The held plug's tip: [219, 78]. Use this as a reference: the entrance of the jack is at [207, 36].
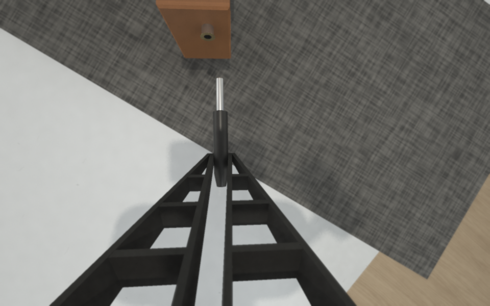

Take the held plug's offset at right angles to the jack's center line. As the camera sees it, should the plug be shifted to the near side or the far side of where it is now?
the far side
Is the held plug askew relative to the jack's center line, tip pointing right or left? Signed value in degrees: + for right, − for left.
0.0
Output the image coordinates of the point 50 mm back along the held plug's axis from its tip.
[221, 171]
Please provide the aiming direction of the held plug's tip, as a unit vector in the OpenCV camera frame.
[-0.01, -1.00, -0.03]
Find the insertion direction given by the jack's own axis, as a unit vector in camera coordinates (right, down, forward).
[-0.01, -1.00, -0.03]
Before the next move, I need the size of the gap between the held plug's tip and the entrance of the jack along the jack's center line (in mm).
25 mm
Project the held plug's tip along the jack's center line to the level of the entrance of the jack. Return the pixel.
[219, 30]
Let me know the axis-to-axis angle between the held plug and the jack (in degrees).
0.0 degrees
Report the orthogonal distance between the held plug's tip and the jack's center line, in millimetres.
9 mm
